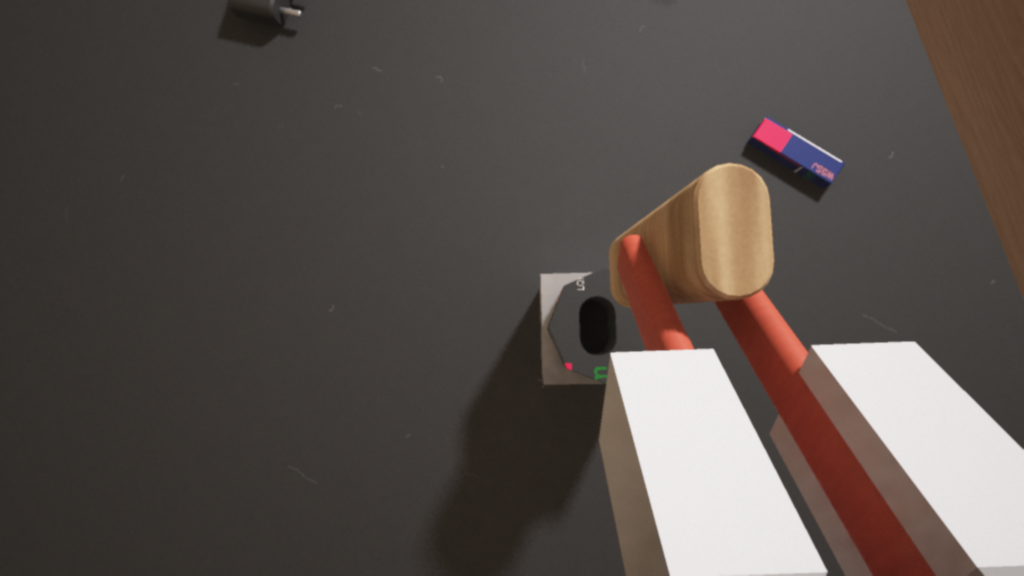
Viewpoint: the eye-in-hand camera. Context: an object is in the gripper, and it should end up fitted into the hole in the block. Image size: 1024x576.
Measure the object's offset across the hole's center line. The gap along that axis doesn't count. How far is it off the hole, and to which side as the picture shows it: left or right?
2.5 mm to the right
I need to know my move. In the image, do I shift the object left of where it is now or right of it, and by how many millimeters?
Left of it, 2.5 mm
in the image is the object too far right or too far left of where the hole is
too far right
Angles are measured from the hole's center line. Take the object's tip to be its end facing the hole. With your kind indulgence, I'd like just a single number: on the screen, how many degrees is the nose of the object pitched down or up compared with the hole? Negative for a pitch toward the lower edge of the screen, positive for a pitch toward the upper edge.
+2°
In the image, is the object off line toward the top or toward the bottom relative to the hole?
Toward the top
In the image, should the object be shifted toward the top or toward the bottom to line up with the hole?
Toward the bottom
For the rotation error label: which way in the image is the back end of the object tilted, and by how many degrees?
Right, 3°
